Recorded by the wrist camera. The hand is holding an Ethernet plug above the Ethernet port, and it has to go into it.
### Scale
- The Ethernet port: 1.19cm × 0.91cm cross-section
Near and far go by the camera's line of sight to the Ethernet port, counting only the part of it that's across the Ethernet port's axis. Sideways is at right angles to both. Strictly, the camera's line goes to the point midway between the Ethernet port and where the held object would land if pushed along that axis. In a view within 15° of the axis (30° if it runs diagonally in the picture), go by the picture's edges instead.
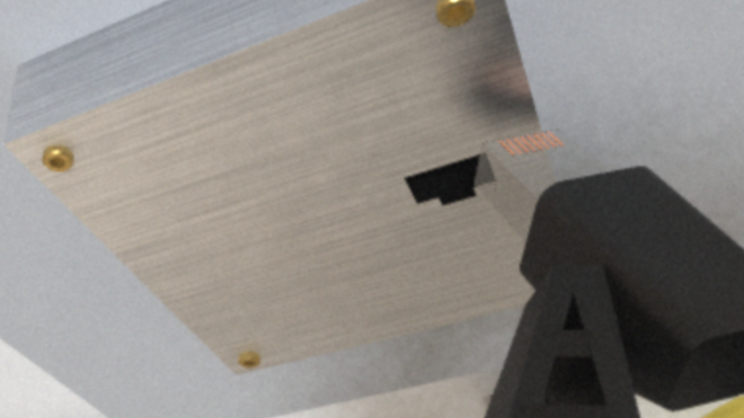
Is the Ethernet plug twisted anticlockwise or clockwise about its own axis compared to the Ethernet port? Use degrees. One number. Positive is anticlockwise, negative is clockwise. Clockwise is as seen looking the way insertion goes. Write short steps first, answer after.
Across its tip, its midline runs from (477, 162) to (555, 148)
Matched to the Ethernet port, that would run from (478, 178) to (556, 132)
So it's rolled about 27° clockwise
Answer: -27
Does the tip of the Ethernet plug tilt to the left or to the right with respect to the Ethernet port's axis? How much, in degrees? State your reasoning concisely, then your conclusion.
Tip at (516, 155)
30 mm back along its center line: (661, 301)
If it were straight, that would be at (570, 350)
The difference has a component of 97.9 px to the right
At about 9.8 px/mm, that's 97.9 / 9.8 = 10.0 mm
Its rear end leans asin(10.0 / 30) = 19° that way, so its tip points to the left
Answer: 19 deg left
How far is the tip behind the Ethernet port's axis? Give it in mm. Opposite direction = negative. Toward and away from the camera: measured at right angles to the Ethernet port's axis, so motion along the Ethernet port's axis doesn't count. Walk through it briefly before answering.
Tip at (516, 155), Ethernet port at (450, 179)
Gap along the axis ≈ 5.0 mm
Pushed straight in, it lands at (509, 128)
Its miss has a component of 34.0 px toward the viewer
Scale that way ≈ 4.58 px/mm
Offset = 34.0 / 4.58 = 7.4 mm
Answer: -7.4
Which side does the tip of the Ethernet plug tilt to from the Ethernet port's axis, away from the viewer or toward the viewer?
away
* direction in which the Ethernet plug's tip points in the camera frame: [-0.26, -0.63, 0.74]
